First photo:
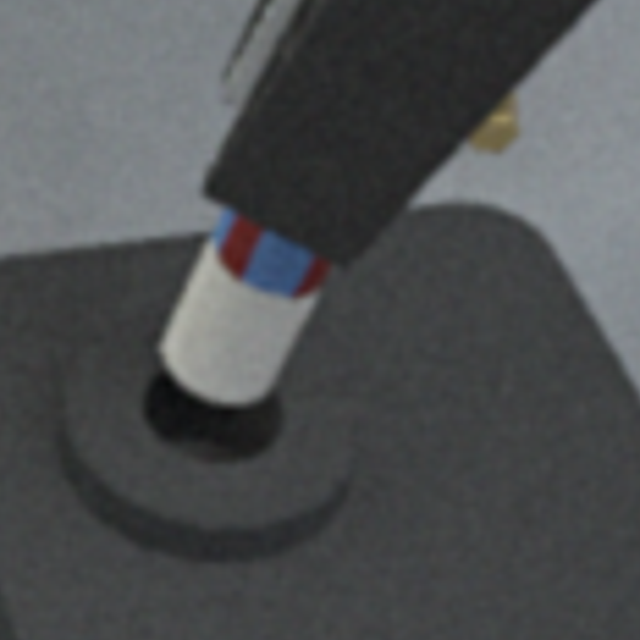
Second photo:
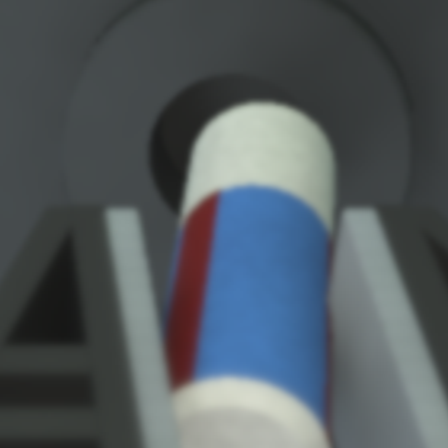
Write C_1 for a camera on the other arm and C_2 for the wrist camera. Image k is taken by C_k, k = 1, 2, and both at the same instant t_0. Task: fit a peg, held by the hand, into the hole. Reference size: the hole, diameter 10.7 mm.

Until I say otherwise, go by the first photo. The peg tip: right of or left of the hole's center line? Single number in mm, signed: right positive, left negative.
-0.6
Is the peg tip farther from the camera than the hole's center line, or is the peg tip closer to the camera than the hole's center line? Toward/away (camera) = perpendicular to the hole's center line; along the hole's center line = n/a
Farther
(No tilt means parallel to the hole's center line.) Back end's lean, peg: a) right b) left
a
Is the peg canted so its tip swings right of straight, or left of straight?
Left
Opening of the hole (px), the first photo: (212, 411)
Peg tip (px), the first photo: (214, 367)
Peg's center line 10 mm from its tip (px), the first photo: (261, 272)
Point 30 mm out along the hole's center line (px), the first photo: (285, 86)
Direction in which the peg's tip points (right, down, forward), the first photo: [-0.27, 0.58, 0.77]
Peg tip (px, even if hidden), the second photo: (262, 161)
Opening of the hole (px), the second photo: (232, 156)
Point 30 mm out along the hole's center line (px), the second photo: (199, 321)
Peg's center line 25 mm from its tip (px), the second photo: (241, 380)
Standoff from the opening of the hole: 2.6 mm
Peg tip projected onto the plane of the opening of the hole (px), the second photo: (264, 150)
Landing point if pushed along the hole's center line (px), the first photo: (209, 392)
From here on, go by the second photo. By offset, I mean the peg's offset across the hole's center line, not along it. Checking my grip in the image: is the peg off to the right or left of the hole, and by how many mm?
Right, 1.9 mm
